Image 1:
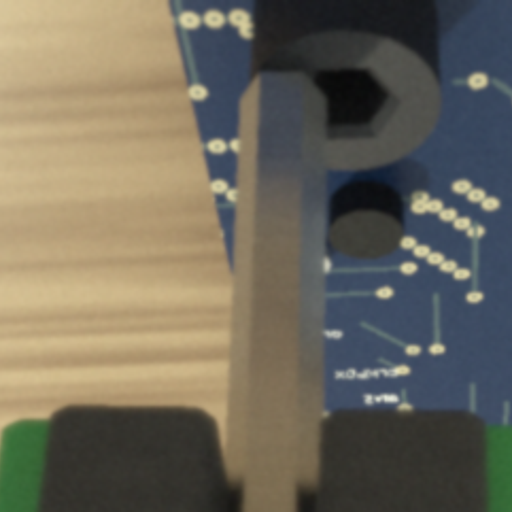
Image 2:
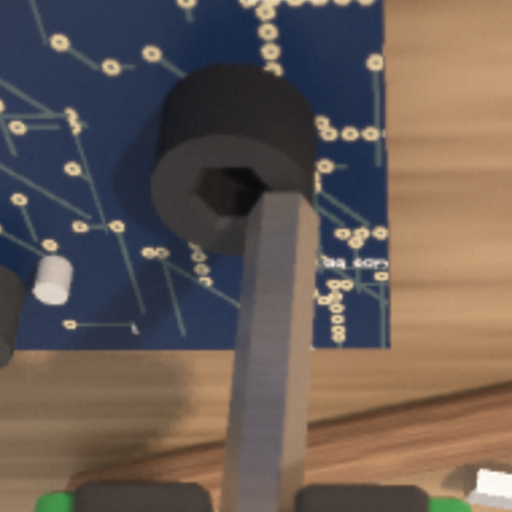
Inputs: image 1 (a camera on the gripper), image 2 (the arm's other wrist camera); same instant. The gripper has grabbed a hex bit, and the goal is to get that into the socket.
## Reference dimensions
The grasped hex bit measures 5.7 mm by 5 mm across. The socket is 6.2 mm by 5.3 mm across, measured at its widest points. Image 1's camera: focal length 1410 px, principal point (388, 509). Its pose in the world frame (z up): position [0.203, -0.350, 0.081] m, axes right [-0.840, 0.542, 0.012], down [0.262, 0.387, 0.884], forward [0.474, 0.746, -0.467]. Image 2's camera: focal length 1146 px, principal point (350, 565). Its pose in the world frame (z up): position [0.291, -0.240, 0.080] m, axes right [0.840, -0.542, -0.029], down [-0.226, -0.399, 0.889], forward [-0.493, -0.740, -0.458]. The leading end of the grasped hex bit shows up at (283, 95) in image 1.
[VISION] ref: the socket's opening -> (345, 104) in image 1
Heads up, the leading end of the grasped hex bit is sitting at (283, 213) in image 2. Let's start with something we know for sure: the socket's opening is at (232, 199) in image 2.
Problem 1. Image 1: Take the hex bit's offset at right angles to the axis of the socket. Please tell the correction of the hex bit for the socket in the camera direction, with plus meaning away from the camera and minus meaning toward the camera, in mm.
+1.0 mm
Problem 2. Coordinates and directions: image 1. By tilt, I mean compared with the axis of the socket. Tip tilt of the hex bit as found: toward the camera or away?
As found, the tip is tilted 2.1° toward the camera.
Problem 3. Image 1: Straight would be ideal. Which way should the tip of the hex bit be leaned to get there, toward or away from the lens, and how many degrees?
Away from the lens, 2.1°
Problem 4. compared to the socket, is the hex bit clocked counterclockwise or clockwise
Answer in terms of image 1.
clockwise
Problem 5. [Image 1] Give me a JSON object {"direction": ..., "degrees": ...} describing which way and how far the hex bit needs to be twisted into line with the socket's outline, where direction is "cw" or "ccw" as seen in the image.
{"direction": "ccw", "degrees": 3.2}
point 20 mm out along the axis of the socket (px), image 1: (344, 349)
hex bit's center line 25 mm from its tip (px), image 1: (275, 420)
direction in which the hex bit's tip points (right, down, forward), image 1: [-0.01, -0.90, 0.44]
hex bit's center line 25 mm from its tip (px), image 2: (263, 469)
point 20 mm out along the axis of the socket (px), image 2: (211, 404)
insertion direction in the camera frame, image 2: [0.03, -0.89, 0.46]
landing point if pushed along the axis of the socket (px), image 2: (284, 211)
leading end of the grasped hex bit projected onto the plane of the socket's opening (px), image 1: (283, 92)
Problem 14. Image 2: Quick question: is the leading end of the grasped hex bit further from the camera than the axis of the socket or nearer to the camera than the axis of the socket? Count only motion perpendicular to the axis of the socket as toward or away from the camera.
further
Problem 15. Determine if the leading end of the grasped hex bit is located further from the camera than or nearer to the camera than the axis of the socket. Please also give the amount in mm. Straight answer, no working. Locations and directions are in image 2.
further, 0.6 mm
